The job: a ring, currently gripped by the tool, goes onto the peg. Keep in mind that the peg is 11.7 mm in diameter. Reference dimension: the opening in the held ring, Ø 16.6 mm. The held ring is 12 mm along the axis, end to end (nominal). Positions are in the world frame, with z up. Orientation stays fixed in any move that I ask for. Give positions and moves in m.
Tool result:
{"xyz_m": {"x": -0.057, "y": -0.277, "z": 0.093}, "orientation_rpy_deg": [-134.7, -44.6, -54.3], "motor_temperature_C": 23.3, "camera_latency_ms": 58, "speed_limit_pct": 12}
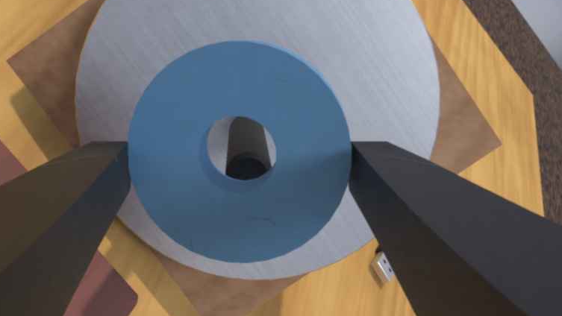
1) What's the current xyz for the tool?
{"x": -0.057, "y": -0.277, "z": 0.093}

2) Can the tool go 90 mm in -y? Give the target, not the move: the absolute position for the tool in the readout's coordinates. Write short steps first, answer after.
Now at {"x": -0.057, "y": -0.277, "z": 0.093}
Move by {"x": 0.000, "y": -0.090, "z": 0.000}
x: -0.057 + 0.000 = -0.057
y: -0.277 - 0.090 = -0.367
z: 0.093 + 0.000 = 0.093
Final answer: {"x": -0.057, "y": -0.367, "z": 0.093}

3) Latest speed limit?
12%
